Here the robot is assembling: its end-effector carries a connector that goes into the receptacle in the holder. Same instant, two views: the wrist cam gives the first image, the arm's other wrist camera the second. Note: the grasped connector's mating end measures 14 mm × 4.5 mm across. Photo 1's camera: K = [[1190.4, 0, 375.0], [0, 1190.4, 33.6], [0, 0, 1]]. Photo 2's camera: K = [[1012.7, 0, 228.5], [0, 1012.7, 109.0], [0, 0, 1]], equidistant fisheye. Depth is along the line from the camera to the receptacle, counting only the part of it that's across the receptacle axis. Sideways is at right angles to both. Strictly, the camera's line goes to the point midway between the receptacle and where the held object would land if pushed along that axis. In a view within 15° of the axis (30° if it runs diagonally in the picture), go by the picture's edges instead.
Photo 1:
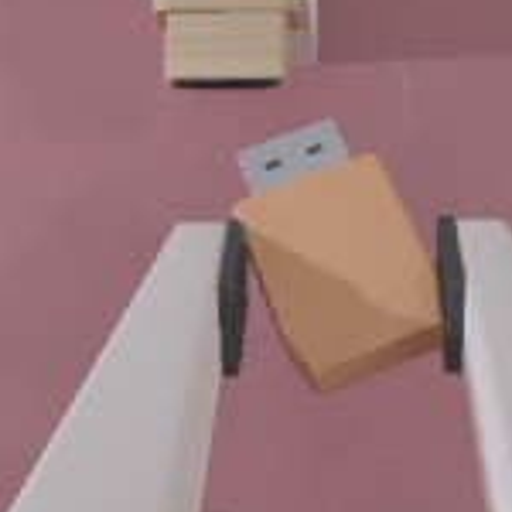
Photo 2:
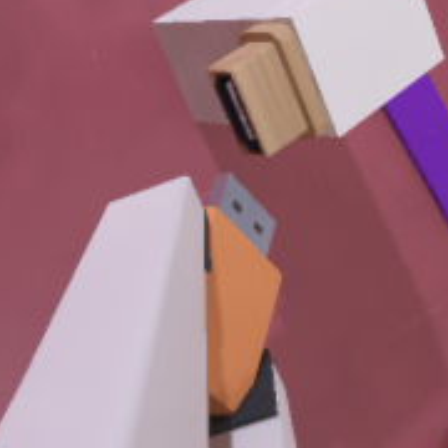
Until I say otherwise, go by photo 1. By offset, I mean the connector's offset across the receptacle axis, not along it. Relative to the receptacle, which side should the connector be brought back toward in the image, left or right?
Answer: Left

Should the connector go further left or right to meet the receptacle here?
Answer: left

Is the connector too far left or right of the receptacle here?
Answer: right

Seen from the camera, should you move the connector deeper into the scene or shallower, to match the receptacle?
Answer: Deeper

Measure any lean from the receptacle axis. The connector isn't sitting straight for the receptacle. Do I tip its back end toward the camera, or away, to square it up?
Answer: Away

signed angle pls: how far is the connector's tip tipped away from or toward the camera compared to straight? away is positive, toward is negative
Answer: +27°

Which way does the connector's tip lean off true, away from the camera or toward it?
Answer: Away

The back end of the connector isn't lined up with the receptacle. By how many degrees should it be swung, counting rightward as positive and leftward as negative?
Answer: -19°

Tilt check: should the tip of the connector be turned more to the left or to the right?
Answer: right

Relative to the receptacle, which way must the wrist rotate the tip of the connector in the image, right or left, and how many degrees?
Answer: Right, 19 degrees
